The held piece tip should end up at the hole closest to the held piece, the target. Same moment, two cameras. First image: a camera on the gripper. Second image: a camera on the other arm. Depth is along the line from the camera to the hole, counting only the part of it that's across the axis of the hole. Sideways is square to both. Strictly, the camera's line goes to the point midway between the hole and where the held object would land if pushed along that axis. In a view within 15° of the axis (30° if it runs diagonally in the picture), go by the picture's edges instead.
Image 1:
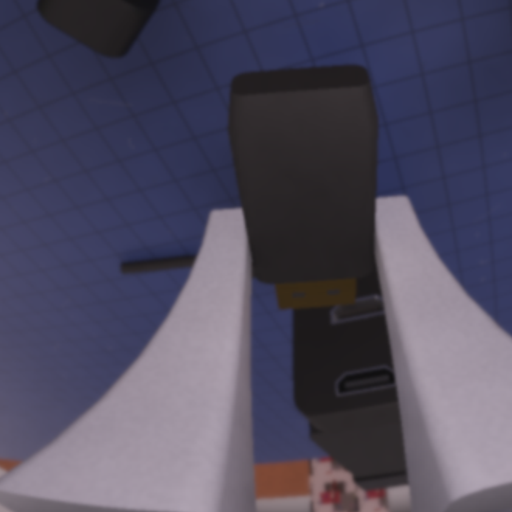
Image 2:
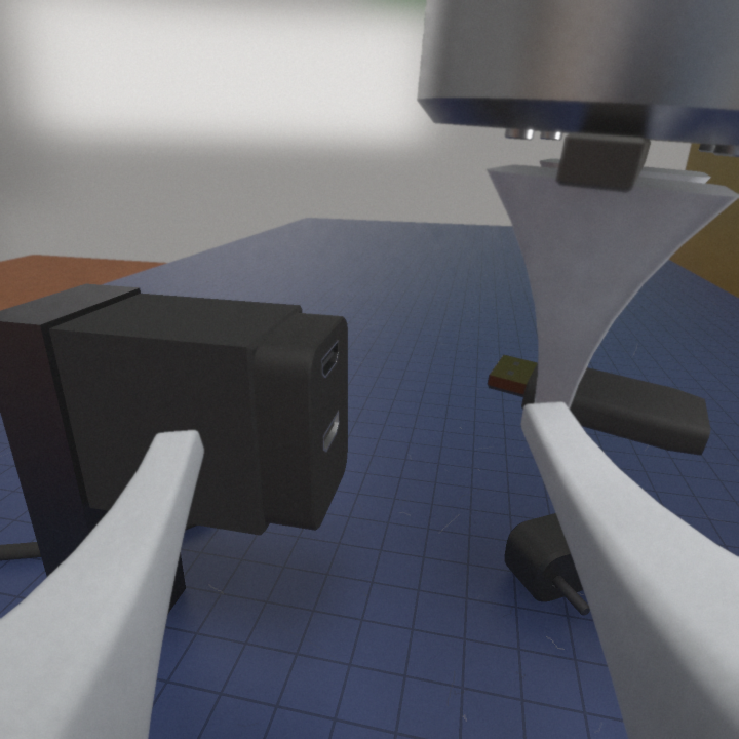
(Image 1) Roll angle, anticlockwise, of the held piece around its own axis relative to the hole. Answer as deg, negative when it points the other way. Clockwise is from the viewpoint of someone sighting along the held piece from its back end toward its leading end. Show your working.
Across its leading end, its midline runs from (278, 300) to (354, 295)
Matched to the hole, that would run from (278, 299) to (354, 296)
So it's rolled about 2° anticlockwise
Answer: 2
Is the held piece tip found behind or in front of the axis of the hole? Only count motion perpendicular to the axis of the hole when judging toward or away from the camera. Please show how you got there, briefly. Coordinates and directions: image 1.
Image 1: leading end at (316, 298), hole at (366, 380)
Image 2: leading end at (494, 372), hole at (330, 359)
Let g be the gap along the axis, d the offset away from image 1's camera, and s the offset to the right in image 1
s ≈ -0.1 mm
In image 1 it looks 17.8 mm out along the axis: 0.44 g + 0.9 d = 17.8
In image 2 it looks 40.5 mm out along the axis: 0.97 g + 0.18 d - 0.18 s = 40.5
Solving: g = 41.9 mm, d = -0.7 mm
Answer: In front
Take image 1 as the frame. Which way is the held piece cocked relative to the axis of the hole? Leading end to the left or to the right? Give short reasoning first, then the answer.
Leading end at (316, 298)
30 mm back along its center line: (306, 171)
If it were straight, that would be at (254, 189)
The difference has a component of 54.5 px to the right
At about 6.89 px/mm, that's 54.5 / 6.89 = 7.9 mm
Its back end leans asin(7.9 / 30) = 15° that way, so its leading end points to the left
Answer: Left
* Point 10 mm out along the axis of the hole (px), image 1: (356, 364)
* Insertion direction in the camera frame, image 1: [0.30, 0.72, 0.63]
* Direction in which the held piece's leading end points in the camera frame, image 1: [0.05, 0.80, 0.60]
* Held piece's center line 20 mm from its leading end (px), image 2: (579, 394)
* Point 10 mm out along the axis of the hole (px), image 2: (367, 363)
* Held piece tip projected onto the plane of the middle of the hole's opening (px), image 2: (330, 356)
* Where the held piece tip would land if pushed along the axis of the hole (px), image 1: (367, 383)
